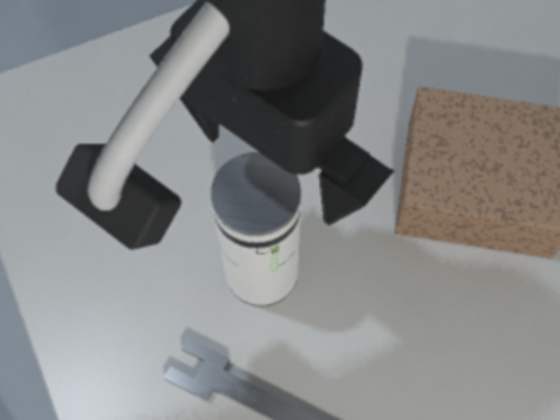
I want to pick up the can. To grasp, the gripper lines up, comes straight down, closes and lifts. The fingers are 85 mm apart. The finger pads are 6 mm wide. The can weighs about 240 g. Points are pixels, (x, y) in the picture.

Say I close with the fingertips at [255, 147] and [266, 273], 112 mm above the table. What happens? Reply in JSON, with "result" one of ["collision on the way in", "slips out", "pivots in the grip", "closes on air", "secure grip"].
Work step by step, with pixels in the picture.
Way in: clear.
The fingers overlap it by 22 mm from their tips.
Width at the pads: 52 mm
Once gripped, the pads press on it head-on.
Weight: about 240 g
Center of mass: [259, 236], 2 mm horizontally from the middle of where it's gripped
The pads can hold that.
Answer: {"result": "secure grip"}
